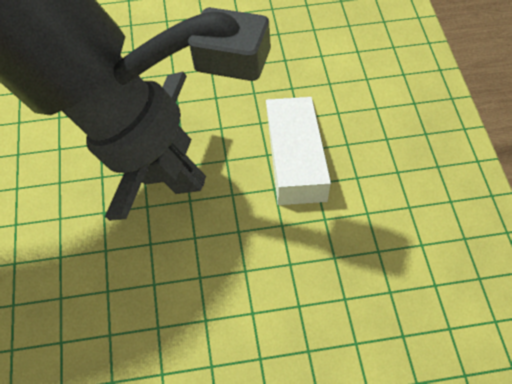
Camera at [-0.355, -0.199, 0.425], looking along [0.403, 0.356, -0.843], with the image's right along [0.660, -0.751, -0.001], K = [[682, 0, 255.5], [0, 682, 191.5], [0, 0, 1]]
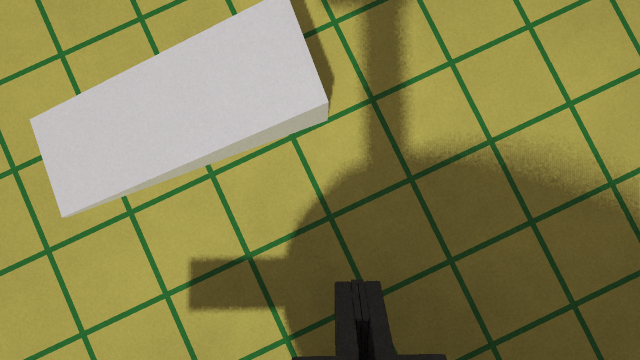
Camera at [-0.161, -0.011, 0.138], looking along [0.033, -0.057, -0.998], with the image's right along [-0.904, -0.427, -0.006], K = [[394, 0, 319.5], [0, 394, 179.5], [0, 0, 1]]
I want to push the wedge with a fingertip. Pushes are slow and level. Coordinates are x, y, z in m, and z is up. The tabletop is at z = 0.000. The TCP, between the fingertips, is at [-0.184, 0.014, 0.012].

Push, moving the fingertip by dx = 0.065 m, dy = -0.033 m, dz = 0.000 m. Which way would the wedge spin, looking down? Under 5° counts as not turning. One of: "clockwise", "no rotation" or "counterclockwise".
no rotation

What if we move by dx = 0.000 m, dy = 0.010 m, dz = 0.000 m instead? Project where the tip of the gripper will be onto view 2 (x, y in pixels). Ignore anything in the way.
[343, 335]
